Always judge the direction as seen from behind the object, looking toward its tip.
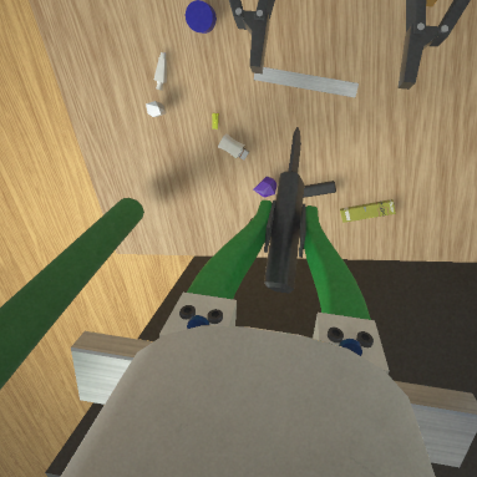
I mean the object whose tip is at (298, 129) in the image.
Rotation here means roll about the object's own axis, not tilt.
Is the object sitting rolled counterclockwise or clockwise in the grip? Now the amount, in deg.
Counterclockwise, 19°
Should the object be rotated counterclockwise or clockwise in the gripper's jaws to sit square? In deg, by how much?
Clockwise, 19°
